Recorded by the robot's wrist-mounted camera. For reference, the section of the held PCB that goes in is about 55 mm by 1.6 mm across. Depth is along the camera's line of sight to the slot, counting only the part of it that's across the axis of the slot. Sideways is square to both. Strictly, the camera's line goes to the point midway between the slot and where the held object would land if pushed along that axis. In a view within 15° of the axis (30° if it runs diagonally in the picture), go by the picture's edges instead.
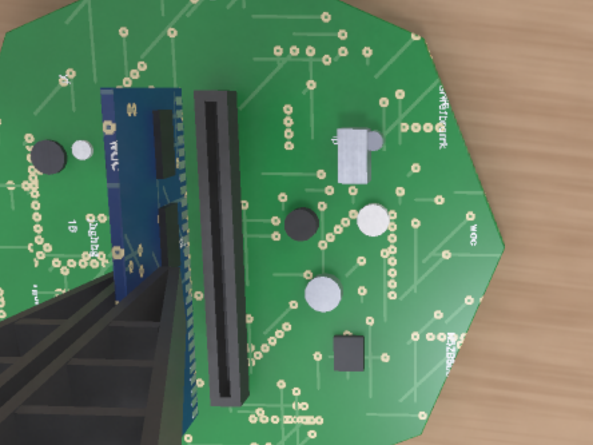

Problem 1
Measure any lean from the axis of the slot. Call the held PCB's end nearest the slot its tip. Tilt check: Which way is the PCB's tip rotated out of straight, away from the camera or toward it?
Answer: The tip is rotated 2.6° away from the camera.
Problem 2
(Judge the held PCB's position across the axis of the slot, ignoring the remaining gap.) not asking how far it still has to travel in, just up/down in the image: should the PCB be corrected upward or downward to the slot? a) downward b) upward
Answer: a
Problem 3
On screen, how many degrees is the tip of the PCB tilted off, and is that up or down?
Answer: 1.6°, up
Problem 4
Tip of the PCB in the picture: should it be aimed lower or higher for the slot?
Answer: lower
